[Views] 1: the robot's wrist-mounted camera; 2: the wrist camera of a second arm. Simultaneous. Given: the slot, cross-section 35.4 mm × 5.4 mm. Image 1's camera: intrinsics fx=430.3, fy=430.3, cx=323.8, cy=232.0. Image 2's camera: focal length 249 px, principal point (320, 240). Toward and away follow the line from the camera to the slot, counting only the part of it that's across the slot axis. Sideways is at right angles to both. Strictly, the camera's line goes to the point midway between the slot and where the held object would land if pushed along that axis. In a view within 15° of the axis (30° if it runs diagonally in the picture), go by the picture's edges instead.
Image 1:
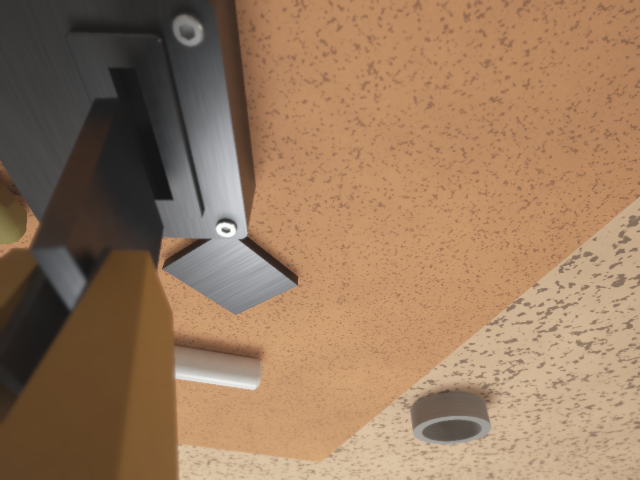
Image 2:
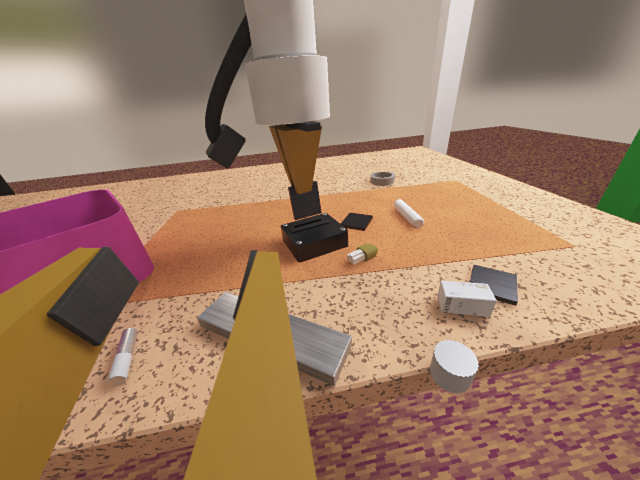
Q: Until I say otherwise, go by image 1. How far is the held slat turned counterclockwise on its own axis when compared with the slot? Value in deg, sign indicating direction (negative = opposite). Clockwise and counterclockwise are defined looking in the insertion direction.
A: 0
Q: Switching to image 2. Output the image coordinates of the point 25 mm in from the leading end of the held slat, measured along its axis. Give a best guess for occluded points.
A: (304, 195)
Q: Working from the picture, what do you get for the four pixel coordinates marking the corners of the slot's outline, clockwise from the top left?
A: (293, 226), (320, 218), (322, 220), (295, 228)
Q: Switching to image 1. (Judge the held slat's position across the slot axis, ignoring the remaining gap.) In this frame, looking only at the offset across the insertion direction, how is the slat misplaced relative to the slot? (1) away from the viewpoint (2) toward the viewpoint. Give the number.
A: 1
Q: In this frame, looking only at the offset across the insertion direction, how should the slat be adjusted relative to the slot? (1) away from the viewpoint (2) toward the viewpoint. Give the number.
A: 2
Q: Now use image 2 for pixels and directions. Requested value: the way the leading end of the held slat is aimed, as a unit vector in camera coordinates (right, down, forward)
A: [0.14, 0.91, 0.39]
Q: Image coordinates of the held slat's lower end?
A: (308, 216)
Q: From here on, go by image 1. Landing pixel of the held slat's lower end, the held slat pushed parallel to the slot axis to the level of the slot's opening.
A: (146, 146)
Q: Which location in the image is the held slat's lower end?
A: (134, 170)
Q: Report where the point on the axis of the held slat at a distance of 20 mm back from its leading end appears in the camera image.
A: (117, 236)
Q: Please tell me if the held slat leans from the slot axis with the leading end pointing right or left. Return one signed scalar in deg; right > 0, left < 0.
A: -7
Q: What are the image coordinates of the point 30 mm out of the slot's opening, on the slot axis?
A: (95, 236)
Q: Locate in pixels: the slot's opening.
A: (145, 142)
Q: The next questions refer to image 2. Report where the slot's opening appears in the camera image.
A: (308, 223)
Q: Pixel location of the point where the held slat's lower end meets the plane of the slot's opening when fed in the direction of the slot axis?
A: (308, 223)
